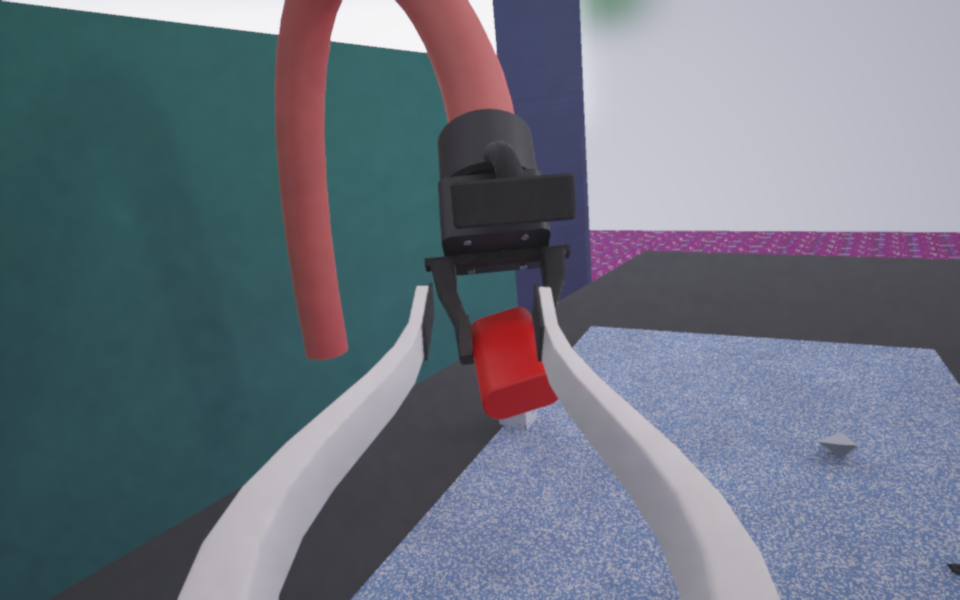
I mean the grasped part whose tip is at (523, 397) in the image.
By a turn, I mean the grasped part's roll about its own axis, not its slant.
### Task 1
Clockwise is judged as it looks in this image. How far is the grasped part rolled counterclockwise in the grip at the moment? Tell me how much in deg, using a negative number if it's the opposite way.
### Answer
11.7
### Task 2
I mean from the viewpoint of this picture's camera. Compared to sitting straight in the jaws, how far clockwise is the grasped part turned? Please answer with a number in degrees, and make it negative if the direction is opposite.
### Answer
-11.7
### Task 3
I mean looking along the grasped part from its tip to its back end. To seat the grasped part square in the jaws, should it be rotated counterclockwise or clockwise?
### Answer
clockwise
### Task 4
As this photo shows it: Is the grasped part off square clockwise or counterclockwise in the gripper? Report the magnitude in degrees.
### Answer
counterclockwise, 11.7 degrees
